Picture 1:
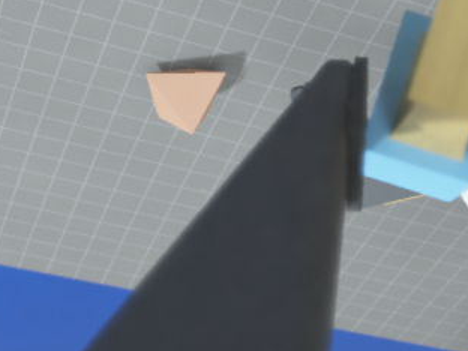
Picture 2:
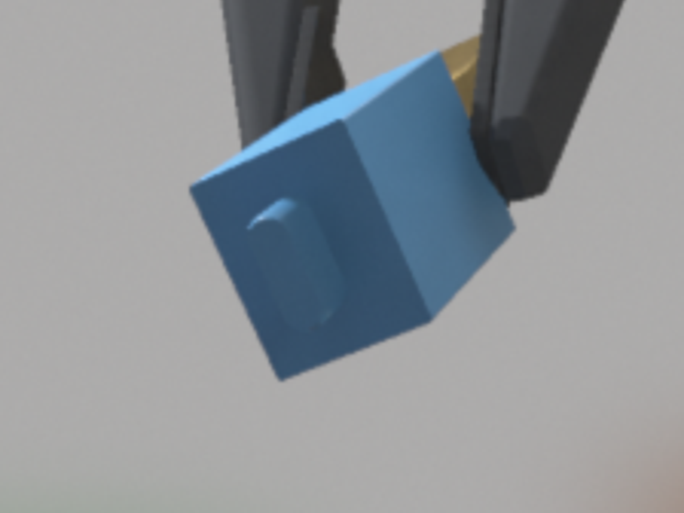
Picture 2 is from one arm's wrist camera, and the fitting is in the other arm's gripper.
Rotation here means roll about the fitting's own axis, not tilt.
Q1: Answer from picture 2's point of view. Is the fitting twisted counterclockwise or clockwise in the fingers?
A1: Counterclockwise

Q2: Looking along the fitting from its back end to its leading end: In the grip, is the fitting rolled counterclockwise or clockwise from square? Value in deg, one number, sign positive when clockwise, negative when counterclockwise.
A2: 16

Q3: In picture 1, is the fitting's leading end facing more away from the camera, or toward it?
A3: Away

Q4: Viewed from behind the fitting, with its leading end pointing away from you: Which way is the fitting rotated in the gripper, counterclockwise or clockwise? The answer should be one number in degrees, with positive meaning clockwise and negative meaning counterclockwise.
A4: 16
